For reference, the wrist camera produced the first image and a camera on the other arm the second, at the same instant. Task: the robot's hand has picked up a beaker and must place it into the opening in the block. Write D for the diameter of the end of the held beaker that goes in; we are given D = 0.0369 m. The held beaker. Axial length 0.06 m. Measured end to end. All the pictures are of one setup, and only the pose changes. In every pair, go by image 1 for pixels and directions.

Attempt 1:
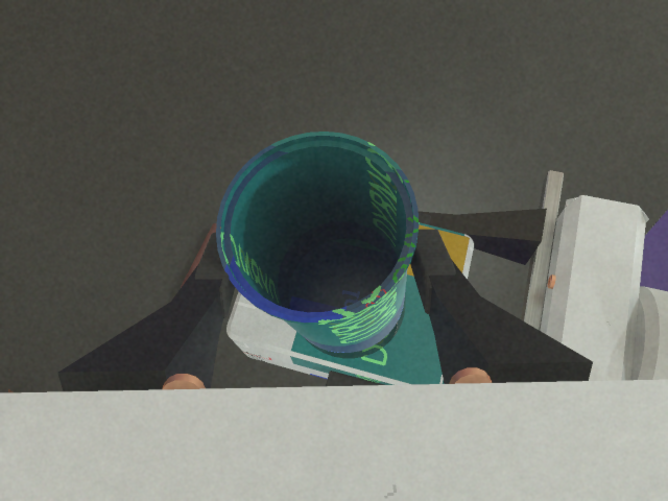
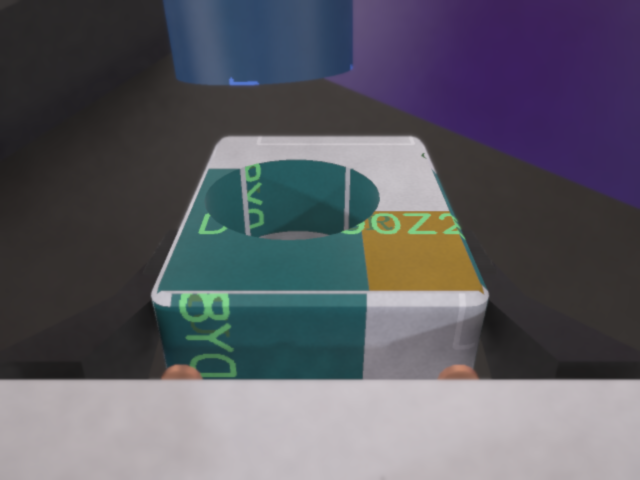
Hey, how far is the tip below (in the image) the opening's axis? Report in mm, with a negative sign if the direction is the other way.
4.7
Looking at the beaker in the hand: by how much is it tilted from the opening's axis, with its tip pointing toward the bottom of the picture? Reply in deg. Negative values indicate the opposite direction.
0

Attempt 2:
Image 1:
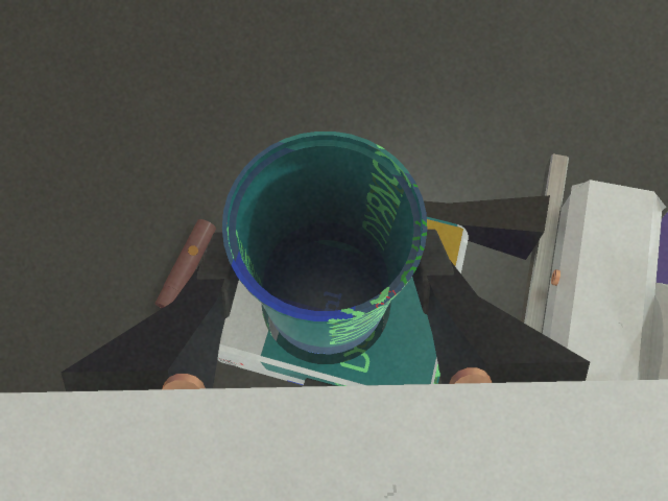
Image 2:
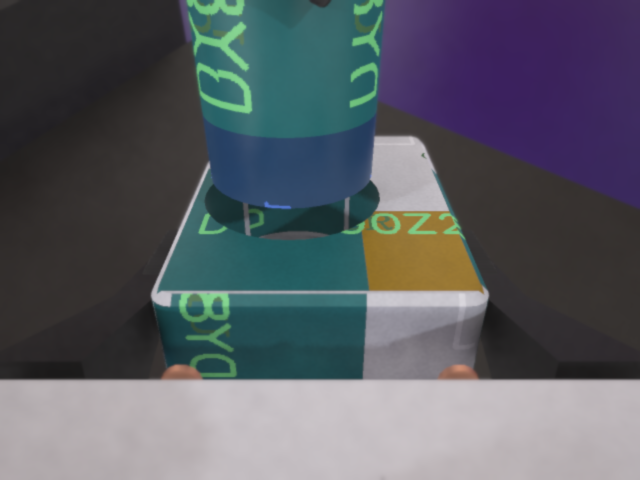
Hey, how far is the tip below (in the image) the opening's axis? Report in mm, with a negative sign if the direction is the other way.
0.0
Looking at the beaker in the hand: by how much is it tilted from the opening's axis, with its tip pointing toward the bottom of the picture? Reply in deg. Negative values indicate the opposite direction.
0

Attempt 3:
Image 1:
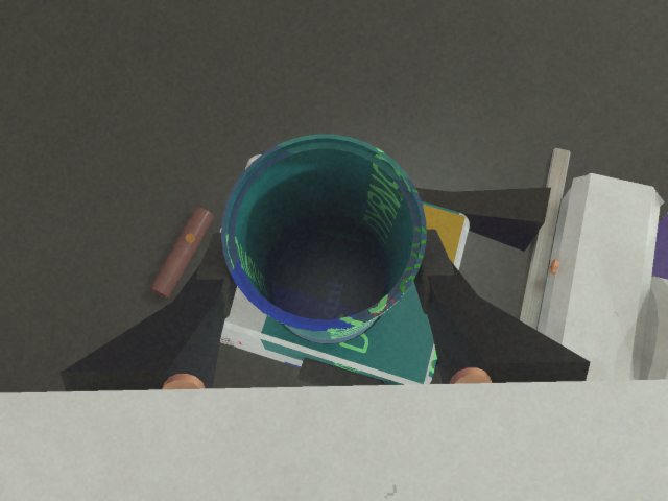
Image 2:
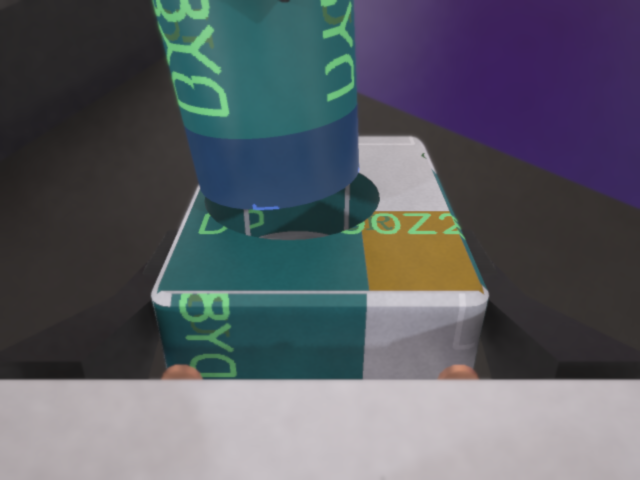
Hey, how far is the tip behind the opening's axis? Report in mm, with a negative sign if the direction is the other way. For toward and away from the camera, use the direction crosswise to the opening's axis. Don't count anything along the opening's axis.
-3.0
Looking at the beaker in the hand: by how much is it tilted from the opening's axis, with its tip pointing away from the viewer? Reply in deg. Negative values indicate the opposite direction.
5

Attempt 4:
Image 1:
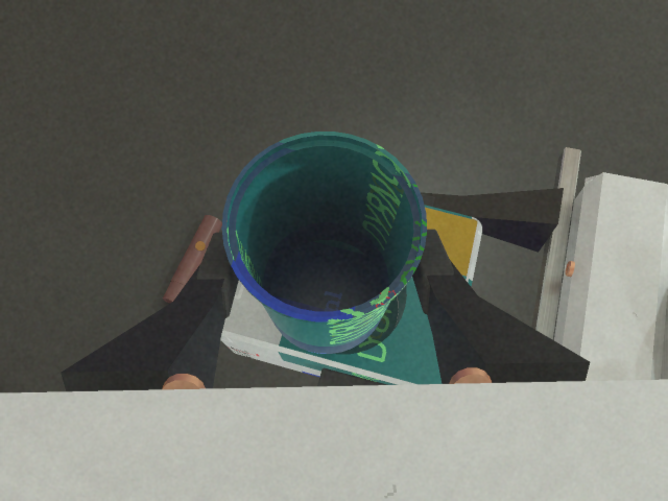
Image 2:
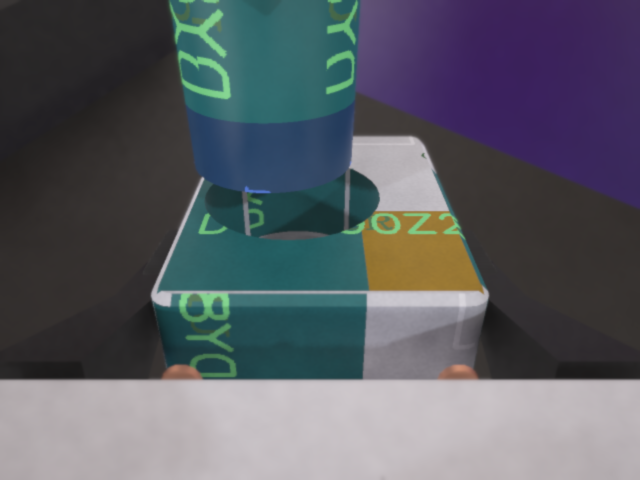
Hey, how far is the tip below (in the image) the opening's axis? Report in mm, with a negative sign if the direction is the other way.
3.2
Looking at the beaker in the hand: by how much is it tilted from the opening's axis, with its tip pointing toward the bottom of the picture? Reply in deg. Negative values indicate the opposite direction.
0

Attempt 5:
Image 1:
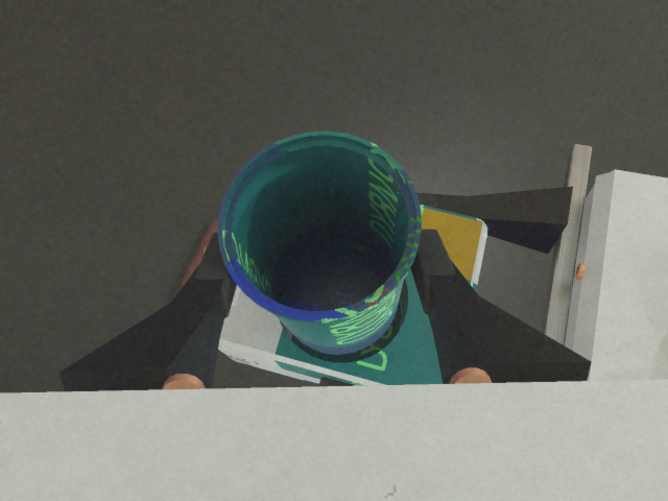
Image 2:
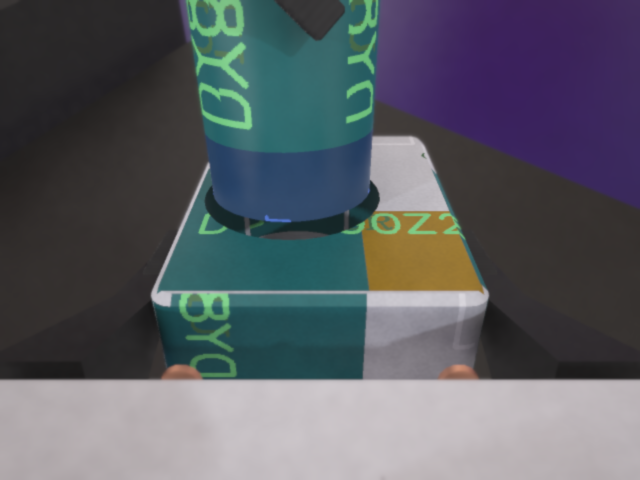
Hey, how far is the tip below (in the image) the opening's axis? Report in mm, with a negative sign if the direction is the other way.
-0.1
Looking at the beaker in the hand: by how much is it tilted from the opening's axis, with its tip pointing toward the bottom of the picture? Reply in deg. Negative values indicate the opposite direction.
0

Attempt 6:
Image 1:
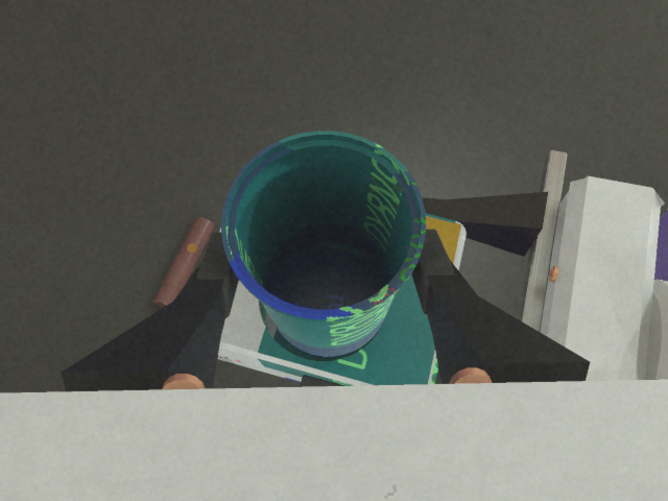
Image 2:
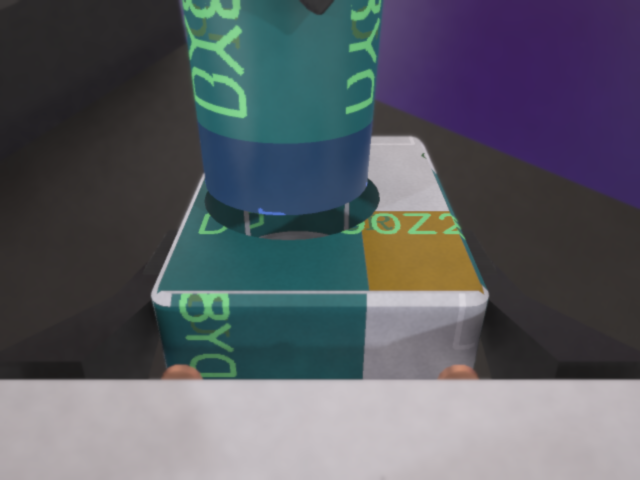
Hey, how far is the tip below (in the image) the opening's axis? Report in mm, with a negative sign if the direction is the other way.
1.6
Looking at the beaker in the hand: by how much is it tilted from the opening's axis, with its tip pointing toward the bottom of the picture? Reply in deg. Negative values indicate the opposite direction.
1
